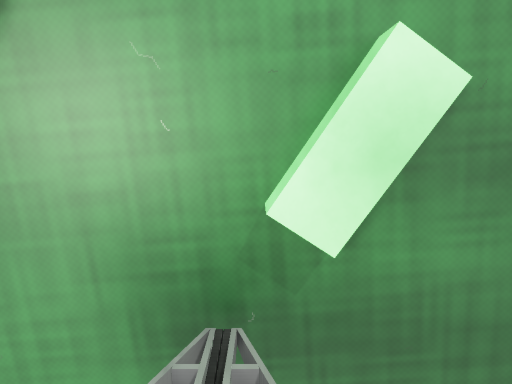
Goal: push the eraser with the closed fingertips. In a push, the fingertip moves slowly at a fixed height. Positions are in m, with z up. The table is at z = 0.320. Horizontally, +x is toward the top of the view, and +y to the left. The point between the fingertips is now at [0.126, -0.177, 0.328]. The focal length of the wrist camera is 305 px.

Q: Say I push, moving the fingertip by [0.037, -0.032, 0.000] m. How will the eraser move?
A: It slides, and turns counterclockwise by about 10° (seen from above).
